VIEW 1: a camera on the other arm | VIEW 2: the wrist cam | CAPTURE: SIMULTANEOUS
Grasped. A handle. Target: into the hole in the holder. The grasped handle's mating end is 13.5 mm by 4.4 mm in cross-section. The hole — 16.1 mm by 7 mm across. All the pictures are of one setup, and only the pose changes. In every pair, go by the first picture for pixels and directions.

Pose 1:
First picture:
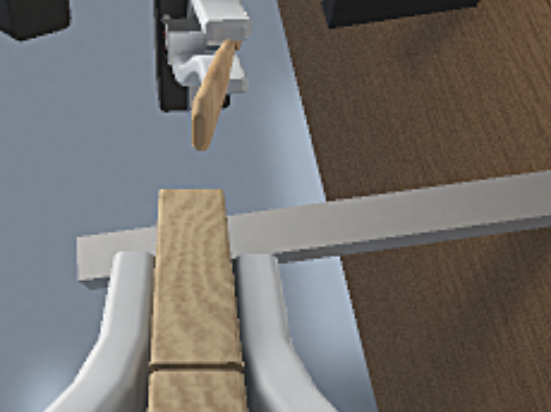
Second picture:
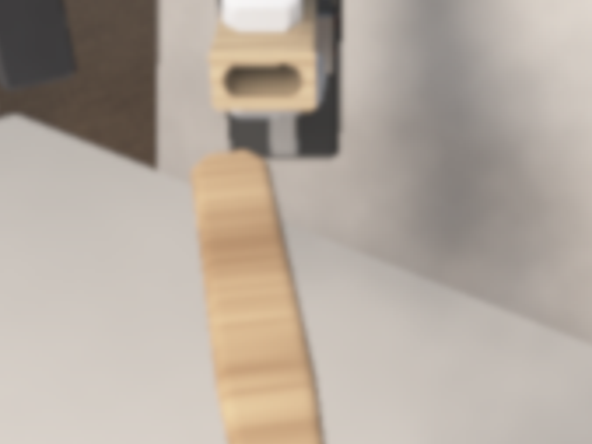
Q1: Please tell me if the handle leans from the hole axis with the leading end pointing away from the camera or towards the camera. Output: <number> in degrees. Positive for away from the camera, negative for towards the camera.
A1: -10
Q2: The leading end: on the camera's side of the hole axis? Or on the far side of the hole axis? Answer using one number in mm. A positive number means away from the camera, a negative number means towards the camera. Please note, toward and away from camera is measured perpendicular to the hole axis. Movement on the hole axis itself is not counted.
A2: -4.6
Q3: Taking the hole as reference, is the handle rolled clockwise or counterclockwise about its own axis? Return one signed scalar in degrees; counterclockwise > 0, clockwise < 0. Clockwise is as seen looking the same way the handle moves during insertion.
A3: 0
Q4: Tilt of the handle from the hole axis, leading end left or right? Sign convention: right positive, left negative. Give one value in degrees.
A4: -9
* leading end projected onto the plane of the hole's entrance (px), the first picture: (203, 213)
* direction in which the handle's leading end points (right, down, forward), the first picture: [-0.17, 0.40, -0.90]
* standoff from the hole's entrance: 29.6 mm

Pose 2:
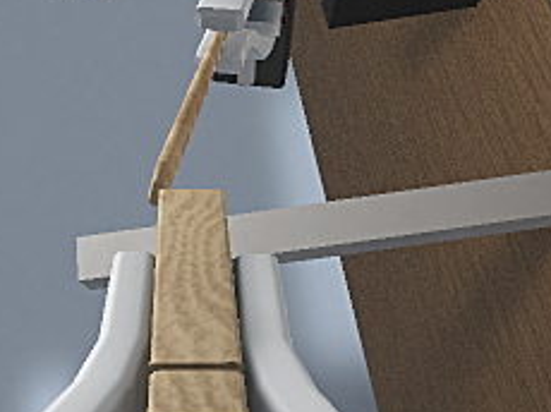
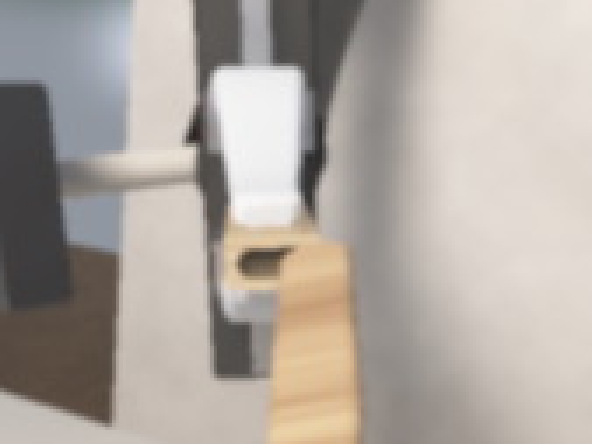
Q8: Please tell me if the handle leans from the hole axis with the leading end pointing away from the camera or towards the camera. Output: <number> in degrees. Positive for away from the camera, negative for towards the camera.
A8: 5
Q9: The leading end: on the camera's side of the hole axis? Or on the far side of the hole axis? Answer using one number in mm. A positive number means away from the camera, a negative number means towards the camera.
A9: 7.7
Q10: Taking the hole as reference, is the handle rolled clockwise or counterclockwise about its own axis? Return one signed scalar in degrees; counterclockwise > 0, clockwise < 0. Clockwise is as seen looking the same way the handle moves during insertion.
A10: 13
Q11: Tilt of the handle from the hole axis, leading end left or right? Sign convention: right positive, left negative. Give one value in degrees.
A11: -14
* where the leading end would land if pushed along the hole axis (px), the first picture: (152, 262)
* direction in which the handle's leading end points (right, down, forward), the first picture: [-0.24, 0.60, -0.76]
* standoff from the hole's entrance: 22.1 mm
